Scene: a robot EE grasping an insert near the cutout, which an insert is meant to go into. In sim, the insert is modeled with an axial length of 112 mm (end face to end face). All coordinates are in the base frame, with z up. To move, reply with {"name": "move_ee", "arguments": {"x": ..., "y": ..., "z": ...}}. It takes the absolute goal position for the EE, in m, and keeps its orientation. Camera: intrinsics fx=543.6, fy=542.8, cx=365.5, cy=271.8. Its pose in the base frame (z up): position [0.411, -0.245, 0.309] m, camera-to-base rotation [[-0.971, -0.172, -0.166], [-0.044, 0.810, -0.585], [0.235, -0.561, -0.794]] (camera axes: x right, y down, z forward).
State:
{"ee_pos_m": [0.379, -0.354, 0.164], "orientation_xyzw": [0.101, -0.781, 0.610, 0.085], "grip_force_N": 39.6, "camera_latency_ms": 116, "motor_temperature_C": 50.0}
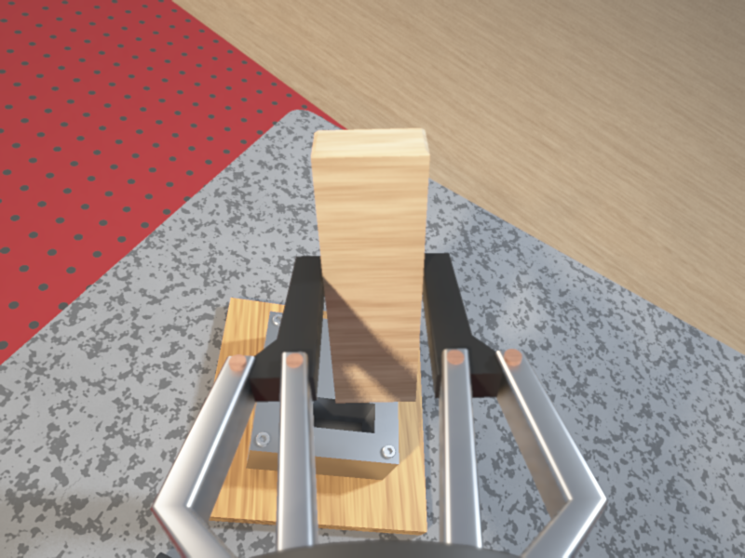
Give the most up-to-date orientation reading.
[0.101, -0.781, 0.610, 0.085]
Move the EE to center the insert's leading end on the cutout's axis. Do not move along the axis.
{"name": "move_ee", "arguments": {"x": 0.380, "y": -0.367, "z": 0.164}}
